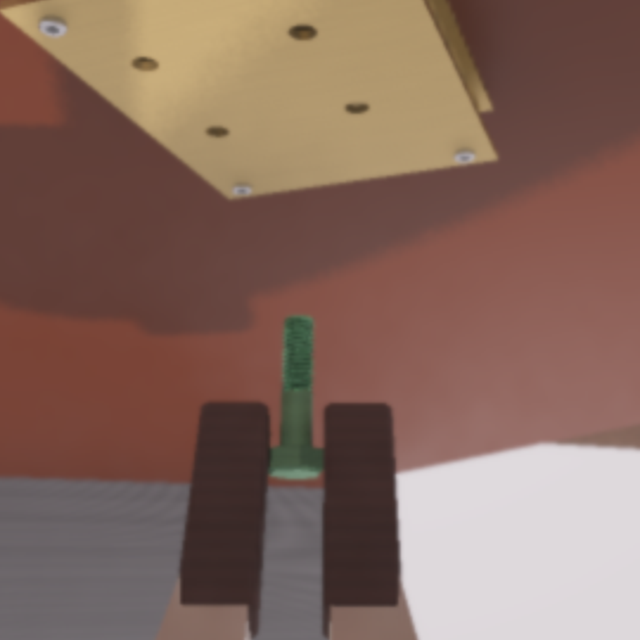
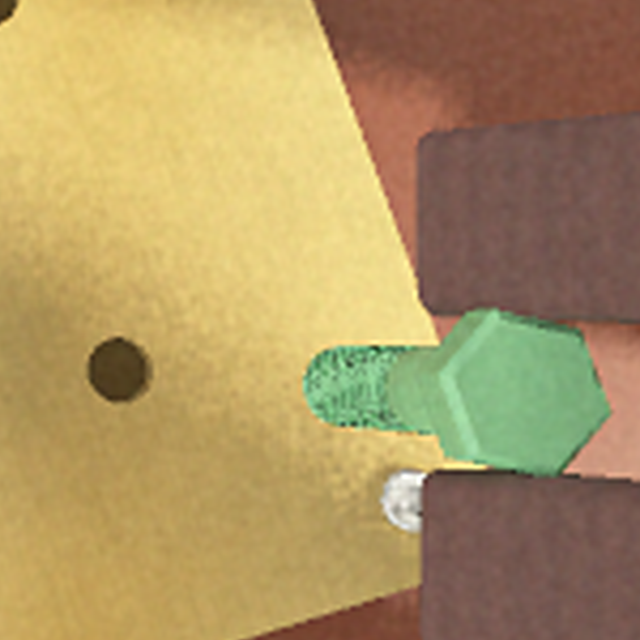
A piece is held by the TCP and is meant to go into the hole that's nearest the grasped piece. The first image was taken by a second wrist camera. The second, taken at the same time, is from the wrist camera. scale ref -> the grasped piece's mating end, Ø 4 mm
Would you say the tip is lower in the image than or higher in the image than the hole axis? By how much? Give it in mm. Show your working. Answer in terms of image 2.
Tip at (341, 386), hole at (120, 370)
Gap along the axis ≈ 43.1 mm
Pushed straight in, it lands at (119, 368)
Its miss has a component of 1.9 px up in the image
Scale that way ≈ 14.98 px/mm
Offset = 1.9 / 14.98 = 0.1 mm
Answer: 0.1 mm higher

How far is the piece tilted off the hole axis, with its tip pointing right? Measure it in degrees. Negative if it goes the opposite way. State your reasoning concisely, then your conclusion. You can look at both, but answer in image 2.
Tip at (341, 386)
10 mm back along its center line: (435, 390)
If it were straight, that would be at (419, 392)
The difference has a component of 16.2 px right
At about 23.23 px/mm, that's 16.2 / 23.23 = 0.7 mm
Its tail end leans asin(0.7 / 10) = 4° that way, so its tip points left
Answer: -4
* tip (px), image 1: (299, 319)
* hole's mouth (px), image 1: (302, 32)
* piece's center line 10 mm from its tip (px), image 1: (297, 400)
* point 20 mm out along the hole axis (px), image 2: (205, 377)
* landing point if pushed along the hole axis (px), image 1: (302, 32)
